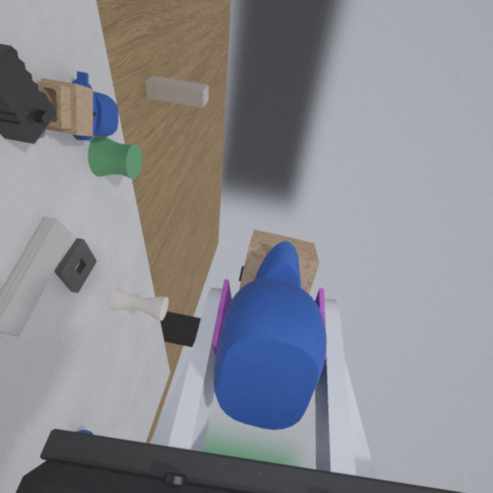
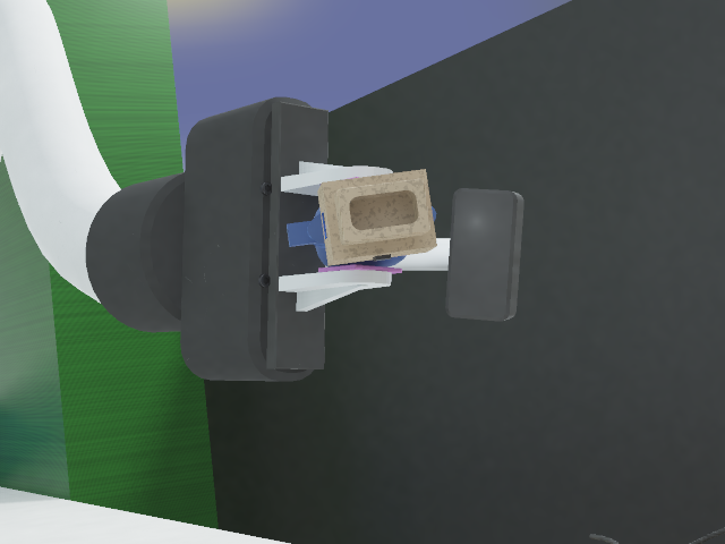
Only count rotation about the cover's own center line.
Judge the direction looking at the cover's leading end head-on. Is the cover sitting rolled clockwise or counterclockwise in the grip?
counterclockwise
